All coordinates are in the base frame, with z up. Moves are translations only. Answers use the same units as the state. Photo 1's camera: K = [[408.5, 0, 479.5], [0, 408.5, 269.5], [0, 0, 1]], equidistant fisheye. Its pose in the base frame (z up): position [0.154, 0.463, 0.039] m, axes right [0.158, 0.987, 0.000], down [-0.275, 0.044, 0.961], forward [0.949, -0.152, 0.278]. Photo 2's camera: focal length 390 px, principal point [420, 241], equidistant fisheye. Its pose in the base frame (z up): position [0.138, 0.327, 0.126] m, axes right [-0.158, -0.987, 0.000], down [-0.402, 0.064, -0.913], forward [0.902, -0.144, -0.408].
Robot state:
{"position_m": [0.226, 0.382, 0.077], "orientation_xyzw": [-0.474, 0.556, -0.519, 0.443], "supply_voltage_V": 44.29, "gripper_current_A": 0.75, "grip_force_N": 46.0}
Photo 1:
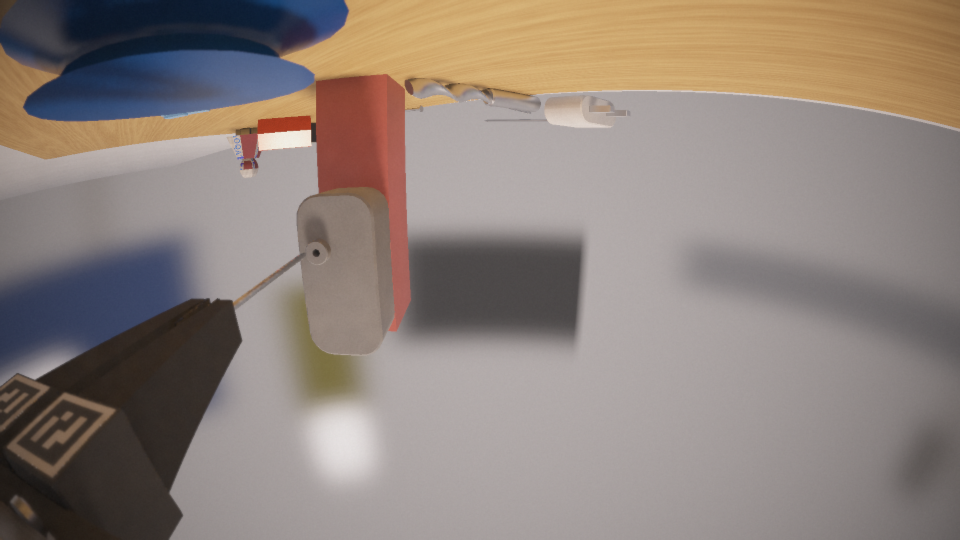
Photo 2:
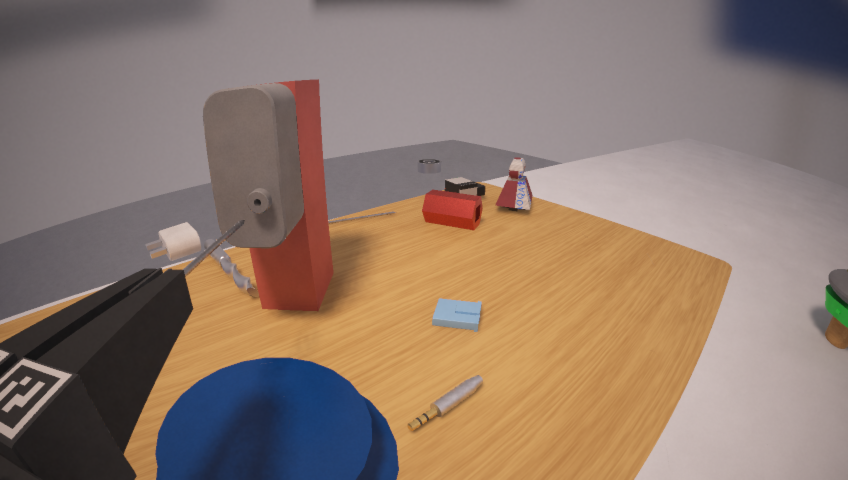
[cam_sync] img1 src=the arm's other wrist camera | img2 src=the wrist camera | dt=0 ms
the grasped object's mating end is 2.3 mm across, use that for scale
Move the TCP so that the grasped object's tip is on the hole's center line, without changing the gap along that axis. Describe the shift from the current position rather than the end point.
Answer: [0.000, -0.001, 0.003]
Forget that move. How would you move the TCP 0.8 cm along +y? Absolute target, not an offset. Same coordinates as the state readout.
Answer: [0.226, 0.390, 0.077]
